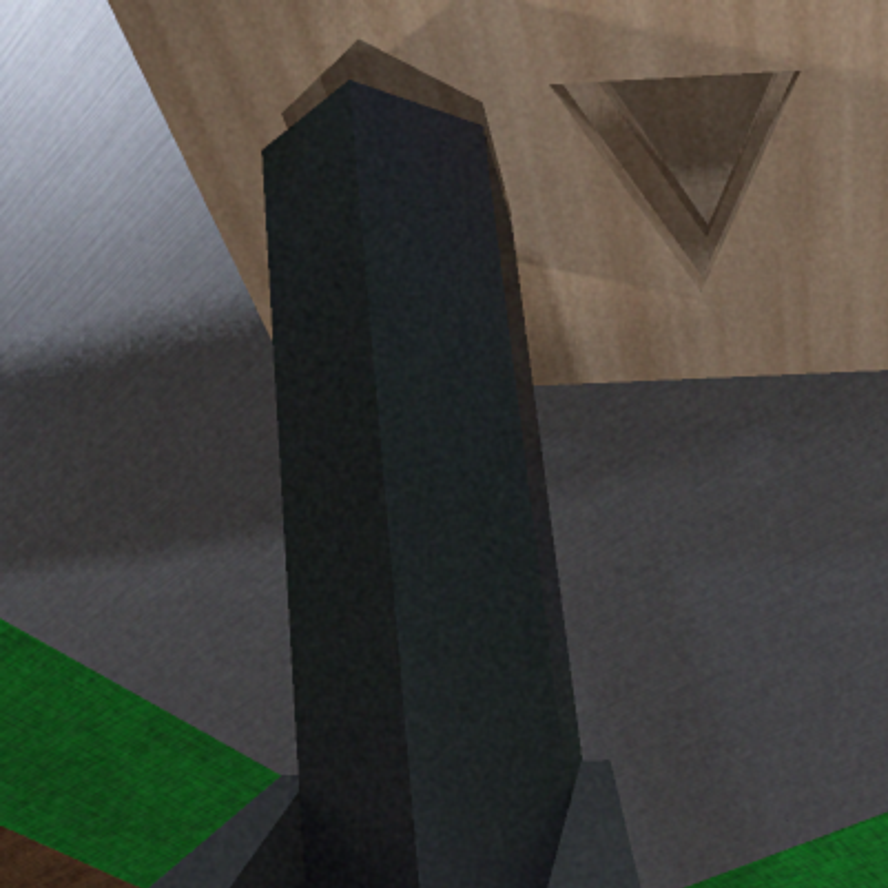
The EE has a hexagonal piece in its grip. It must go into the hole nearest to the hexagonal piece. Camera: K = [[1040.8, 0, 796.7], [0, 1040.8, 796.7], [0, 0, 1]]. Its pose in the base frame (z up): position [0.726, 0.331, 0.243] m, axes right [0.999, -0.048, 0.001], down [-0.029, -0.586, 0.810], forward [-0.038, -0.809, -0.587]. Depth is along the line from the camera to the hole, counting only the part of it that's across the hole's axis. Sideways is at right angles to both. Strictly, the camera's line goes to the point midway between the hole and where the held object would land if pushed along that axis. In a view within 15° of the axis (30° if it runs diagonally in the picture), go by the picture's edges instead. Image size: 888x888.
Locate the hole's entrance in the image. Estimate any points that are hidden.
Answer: x=402, y=171
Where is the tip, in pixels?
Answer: x=394, y=183
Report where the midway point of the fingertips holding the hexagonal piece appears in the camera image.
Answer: x=461, y=801
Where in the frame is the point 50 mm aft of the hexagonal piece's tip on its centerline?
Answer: x=420, y=452
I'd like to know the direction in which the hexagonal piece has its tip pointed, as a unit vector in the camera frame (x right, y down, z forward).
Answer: [-0.18, -0.95, 0.25]
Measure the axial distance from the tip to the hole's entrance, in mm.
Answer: 12.9 mm
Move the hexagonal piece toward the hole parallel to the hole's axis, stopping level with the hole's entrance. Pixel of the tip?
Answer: x=411, y=148
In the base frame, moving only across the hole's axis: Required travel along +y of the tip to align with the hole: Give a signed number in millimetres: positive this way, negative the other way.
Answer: -3.5
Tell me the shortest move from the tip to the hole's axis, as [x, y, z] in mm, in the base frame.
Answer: [-2.8, -3.5, 0.0]
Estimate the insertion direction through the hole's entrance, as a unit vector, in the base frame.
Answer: [0.00, 0.00, -1.00]
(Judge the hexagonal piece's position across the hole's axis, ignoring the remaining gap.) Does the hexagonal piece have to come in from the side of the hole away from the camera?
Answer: No
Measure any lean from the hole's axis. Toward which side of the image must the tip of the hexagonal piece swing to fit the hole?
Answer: Right
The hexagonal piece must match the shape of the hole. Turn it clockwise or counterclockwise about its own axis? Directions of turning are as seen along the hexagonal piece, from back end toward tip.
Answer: Counterclockwise
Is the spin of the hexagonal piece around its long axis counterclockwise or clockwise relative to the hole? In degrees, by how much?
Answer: Clockwise, 3°
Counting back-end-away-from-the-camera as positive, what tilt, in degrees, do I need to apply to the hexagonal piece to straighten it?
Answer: -10 degrees
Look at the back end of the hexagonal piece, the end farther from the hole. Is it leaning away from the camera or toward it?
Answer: Away
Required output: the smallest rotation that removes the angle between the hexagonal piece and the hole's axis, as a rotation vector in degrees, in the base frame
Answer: [-21, -9, 0]
